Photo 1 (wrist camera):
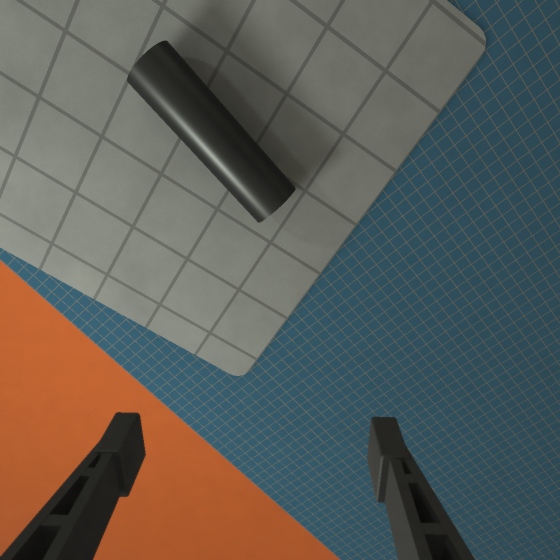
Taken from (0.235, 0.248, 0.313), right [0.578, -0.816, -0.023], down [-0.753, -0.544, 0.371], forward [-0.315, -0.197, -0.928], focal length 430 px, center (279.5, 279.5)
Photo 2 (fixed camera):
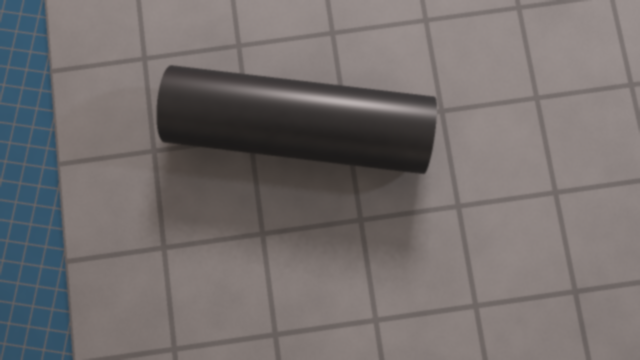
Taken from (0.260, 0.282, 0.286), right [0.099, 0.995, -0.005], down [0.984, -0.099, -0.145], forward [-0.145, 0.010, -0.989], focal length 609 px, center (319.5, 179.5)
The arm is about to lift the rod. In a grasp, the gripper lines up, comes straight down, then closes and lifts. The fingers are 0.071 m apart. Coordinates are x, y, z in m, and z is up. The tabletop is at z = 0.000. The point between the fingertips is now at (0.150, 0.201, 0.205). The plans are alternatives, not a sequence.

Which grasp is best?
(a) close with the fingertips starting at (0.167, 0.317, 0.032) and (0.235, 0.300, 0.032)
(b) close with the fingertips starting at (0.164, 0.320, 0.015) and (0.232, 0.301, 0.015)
(b)

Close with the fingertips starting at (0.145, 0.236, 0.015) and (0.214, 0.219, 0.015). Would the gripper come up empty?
No.

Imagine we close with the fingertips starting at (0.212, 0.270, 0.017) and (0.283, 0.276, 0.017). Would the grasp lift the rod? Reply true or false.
false

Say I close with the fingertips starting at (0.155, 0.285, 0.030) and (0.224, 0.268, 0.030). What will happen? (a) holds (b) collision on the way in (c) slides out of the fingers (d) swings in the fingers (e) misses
c

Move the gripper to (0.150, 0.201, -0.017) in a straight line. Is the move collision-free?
No

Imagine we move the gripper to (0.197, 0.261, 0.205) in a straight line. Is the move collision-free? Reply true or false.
true

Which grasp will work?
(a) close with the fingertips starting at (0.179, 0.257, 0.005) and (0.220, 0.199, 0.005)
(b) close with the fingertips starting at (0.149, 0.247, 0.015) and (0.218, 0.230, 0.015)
(b)

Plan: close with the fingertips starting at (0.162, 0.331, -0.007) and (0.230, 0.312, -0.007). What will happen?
A finger hits the table on the way in.

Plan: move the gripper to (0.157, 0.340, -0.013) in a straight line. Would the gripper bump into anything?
Yes

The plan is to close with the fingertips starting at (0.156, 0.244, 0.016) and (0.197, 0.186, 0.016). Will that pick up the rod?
No.

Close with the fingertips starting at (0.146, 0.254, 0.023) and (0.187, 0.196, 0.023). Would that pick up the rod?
No.

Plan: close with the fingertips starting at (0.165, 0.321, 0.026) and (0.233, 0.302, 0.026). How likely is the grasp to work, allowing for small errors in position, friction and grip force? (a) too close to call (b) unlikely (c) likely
a

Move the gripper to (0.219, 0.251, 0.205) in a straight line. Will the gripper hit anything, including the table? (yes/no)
no
